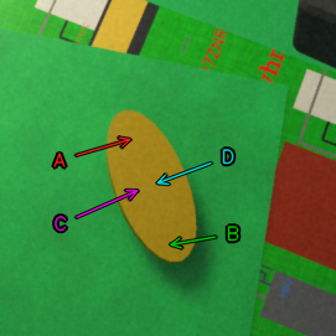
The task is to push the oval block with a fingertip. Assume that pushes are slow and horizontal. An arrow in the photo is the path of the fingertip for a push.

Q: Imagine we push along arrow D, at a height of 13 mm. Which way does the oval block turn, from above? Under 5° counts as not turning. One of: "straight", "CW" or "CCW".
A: straight
